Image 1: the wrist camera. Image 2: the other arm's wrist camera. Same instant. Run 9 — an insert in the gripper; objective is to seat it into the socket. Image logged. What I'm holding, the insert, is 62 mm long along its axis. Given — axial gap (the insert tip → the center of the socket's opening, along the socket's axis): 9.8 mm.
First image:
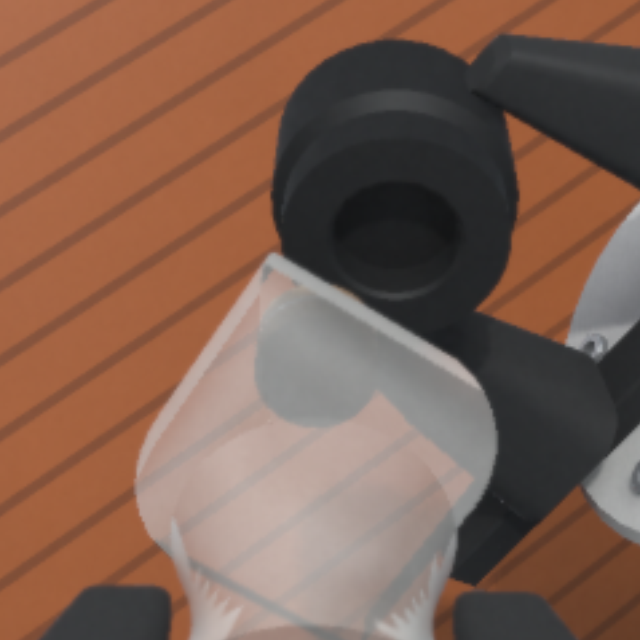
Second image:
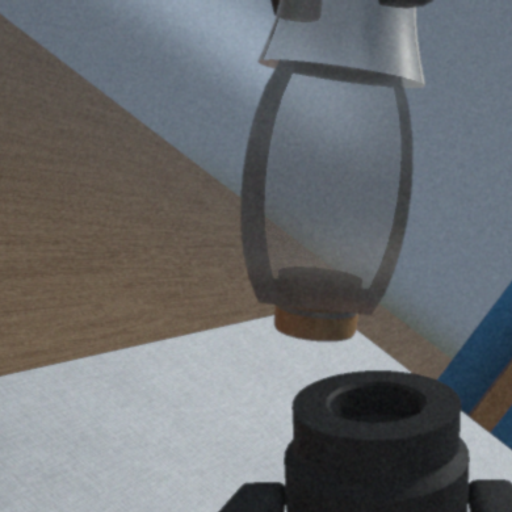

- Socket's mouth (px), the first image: [395, 241]
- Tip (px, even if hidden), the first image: [316, 334]
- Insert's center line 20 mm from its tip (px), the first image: [315, 434]
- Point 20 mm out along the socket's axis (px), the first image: [399, 349]
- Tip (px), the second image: [314, 330]
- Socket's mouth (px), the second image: [376, 400]
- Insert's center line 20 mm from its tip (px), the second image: [329, 196]
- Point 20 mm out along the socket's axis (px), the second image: [375, 269]
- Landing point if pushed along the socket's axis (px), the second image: [316, 391]
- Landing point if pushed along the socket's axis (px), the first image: [319, 283]
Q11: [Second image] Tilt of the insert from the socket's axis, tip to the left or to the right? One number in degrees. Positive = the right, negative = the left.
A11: -7.6
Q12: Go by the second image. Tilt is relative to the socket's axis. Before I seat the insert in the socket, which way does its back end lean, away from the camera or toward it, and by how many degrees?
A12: Away from the camera, by 3.0 degrees.
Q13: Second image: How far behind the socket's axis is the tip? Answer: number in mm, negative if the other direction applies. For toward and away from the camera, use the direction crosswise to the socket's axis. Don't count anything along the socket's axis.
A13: 4.1
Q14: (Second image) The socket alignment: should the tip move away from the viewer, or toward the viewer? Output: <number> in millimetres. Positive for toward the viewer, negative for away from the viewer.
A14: 4.1
